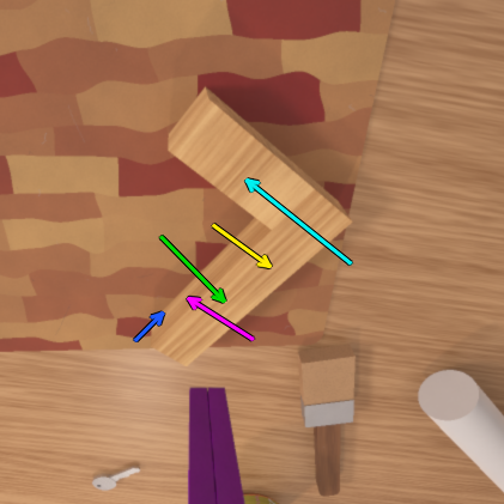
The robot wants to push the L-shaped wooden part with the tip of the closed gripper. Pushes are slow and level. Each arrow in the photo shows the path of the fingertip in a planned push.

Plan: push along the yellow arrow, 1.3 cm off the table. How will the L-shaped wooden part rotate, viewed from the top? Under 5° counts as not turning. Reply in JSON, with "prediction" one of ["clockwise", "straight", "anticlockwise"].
{"prediction": "straight"}

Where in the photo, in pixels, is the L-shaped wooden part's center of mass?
[238, 243]
